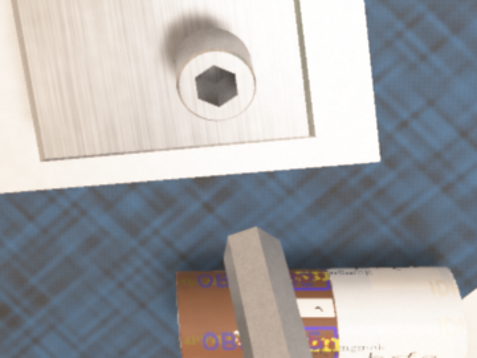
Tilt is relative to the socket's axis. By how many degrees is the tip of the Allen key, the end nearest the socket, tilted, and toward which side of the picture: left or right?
3° to the left
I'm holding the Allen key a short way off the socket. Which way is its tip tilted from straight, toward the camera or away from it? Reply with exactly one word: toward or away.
toward
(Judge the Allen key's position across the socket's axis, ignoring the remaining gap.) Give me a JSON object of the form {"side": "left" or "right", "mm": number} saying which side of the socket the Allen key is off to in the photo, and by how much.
{"side": "right", "mm": 1}
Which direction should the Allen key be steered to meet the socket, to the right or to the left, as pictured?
It should be steered to the left.
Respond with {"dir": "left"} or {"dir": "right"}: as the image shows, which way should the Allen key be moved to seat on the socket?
{"dir": "left"}
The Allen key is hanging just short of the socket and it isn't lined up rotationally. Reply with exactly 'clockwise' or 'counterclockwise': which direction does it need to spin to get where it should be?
counterclockwise
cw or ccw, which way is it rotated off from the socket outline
cw
